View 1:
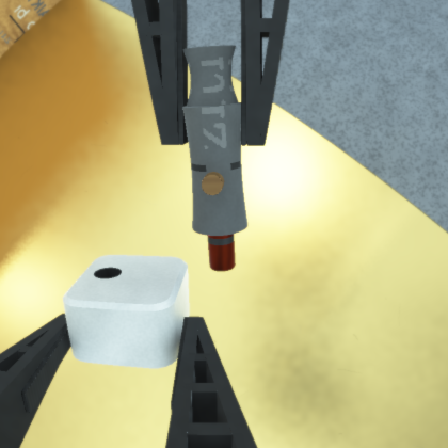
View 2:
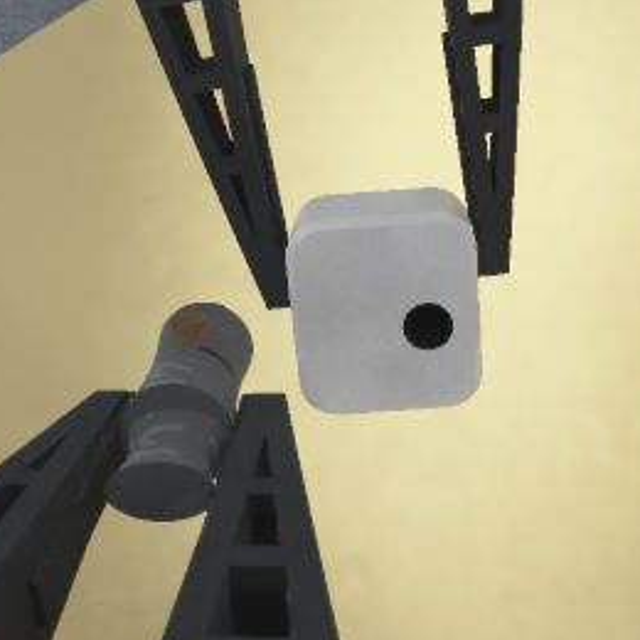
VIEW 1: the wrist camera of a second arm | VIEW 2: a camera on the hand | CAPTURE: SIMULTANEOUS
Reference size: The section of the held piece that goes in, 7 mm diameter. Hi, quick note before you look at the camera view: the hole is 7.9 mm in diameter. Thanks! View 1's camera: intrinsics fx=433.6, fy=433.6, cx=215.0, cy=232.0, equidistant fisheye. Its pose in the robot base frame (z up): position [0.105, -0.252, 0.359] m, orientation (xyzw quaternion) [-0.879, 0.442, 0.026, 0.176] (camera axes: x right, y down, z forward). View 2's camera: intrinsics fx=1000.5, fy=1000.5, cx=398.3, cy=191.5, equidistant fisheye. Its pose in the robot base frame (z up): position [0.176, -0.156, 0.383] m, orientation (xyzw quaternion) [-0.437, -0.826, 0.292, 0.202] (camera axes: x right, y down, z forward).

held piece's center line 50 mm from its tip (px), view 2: [167, 466]
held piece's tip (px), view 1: [222, 266]
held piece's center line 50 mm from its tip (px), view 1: [210, 73]
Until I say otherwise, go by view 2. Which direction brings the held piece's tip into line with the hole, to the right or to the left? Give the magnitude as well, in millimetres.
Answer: right, 34.8 mm
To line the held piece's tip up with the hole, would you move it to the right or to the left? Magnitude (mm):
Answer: right, 34.8 mm
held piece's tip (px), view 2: [214, 322]
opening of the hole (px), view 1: [107, 273]
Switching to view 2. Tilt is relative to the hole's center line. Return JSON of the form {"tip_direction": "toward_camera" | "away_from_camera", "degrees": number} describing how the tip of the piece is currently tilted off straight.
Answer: {"tip_direction": "away_from_camera", "degrees": 2}
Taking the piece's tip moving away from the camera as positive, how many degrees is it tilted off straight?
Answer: 2°
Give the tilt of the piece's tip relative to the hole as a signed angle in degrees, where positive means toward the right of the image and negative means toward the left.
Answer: -3°
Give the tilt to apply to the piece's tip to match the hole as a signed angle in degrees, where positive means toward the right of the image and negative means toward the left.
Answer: +3°
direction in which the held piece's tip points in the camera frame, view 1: [0.06, 0.94, 0.34]
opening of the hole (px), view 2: [428, 326]
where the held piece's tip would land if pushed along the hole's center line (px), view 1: [222, 285]
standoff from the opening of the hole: 5.7 mm
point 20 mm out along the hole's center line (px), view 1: [101, 207]
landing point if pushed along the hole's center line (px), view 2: [219, 310]
